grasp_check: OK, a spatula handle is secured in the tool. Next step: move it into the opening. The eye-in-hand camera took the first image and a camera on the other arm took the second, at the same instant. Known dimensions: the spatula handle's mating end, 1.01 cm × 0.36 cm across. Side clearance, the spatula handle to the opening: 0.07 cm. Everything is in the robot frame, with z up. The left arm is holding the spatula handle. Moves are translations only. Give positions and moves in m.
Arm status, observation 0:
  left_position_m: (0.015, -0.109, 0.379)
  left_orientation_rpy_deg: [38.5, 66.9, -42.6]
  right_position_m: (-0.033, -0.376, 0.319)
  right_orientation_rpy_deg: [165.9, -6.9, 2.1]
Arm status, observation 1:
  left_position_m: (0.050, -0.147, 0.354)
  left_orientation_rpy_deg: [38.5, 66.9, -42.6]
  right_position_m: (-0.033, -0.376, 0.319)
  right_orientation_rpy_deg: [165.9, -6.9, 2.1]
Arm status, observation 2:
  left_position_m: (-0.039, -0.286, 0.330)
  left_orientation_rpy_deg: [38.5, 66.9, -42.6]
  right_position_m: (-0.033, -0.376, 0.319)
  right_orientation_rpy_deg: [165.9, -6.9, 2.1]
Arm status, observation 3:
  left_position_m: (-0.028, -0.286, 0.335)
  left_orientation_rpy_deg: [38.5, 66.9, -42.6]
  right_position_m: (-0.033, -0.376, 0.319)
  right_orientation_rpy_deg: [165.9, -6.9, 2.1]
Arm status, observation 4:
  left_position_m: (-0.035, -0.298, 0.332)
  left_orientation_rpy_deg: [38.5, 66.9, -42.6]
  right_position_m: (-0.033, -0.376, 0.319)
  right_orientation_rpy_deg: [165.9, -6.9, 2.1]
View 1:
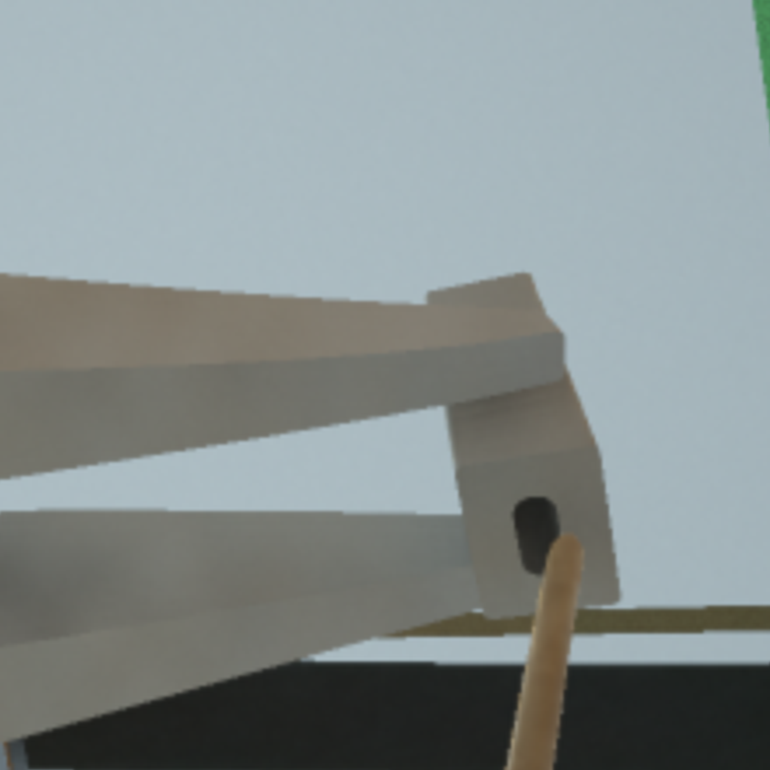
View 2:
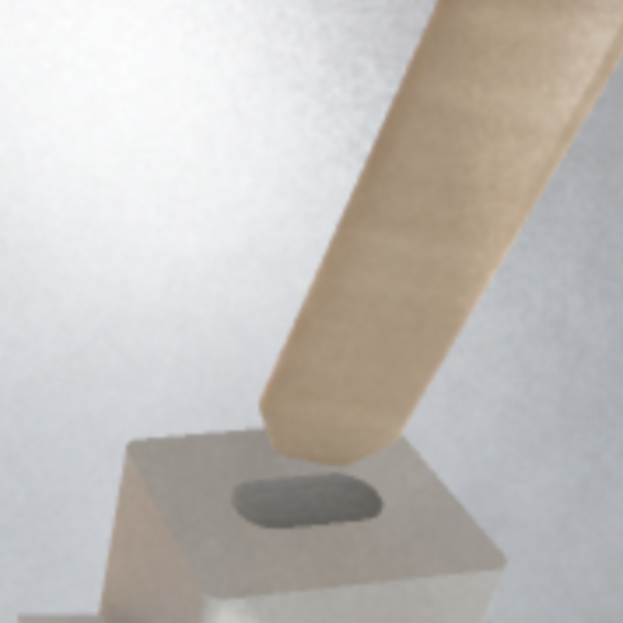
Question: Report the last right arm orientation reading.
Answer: [165.9, -6.9, 2.1]
